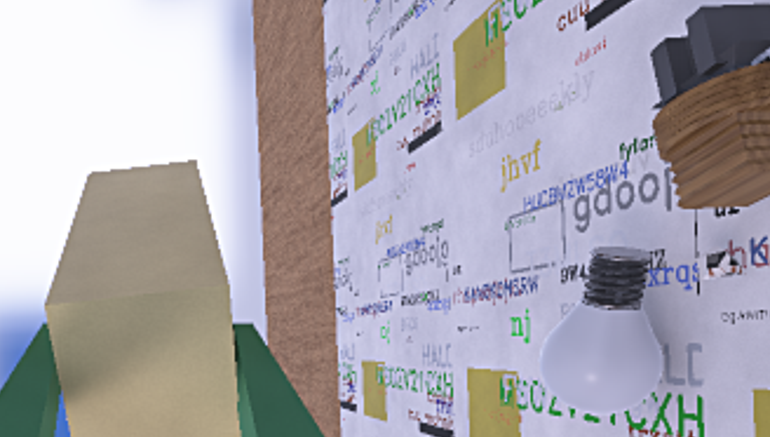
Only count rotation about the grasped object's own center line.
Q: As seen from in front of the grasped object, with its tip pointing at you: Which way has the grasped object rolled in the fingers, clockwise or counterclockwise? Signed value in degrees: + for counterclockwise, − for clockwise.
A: -7.0

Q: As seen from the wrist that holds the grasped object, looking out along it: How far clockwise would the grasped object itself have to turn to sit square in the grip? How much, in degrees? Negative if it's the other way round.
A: 7.0

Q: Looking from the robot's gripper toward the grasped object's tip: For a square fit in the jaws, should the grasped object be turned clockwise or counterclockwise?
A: Clockwise
